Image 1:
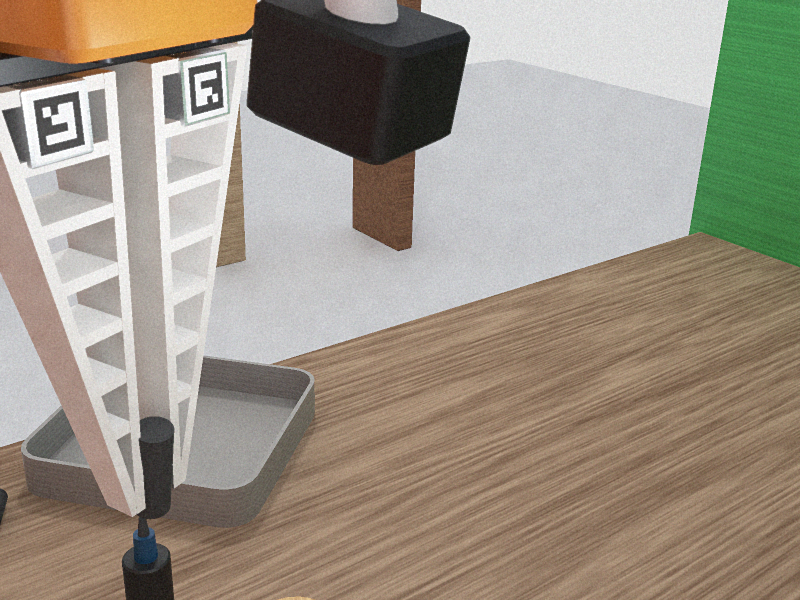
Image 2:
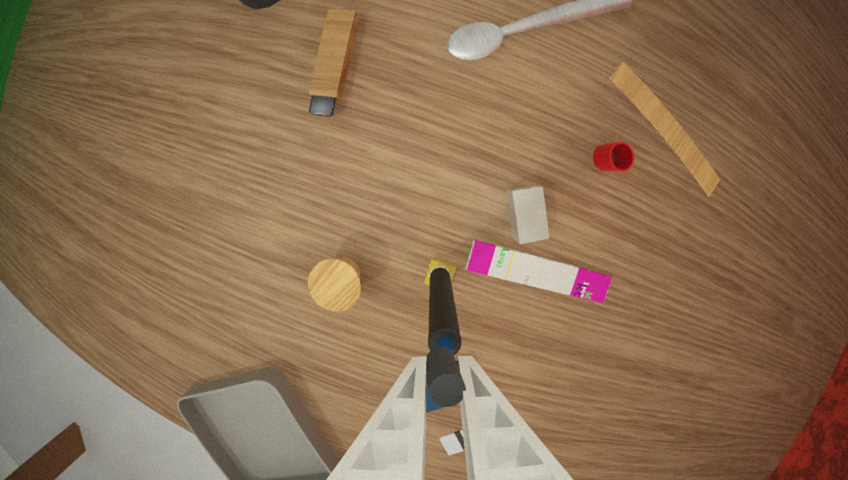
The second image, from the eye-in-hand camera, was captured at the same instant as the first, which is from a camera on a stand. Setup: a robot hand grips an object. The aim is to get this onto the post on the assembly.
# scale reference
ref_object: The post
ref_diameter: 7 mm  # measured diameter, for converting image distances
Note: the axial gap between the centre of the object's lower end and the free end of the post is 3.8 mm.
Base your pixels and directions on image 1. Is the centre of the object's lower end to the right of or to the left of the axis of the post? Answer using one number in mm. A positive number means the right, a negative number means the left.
3.0
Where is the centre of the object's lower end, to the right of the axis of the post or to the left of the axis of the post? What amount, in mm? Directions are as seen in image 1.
Right, 3.0 mm
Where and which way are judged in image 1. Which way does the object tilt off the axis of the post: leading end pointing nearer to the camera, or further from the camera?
Further
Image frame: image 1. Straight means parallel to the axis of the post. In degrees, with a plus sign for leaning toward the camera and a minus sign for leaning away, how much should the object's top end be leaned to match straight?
-10.7°
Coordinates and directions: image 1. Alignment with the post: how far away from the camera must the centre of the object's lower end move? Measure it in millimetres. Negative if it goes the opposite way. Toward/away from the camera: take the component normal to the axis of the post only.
-0.1
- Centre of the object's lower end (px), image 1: (151, 505)
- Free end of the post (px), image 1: (142, 518)
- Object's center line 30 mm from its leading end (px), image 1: (154, 429)
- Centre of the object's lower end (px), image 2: (440, 360)
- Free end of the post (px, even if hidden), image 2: (445, 359)
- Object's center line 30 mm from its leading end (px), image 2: (447, 390)
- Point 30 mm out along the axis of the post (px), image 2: (449, 404)
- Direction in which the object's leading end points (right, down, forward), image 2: [-0.03, 0.02, 1.00]
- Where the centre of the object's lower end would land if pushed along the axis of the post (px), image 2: (439, 355)
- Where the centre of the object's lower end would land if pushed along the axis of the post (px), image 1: (152, 516)
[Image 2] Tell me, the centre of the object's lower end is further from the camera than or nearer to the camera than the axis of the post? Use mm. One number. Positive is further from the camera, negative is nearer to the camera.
-2.0
